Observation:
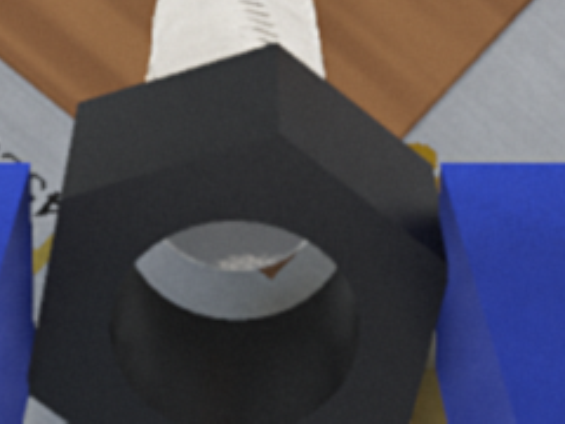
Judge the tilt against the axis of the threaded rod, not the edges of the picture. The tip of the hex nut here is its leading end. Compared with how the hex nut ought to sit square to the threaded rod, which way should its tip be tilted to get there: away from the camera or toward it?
Away from the camera

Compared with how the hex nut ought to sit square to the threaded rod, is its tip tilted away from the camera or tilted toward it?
Toward it

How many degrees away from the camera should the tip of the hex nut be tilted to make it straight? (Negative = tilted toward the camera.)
8°
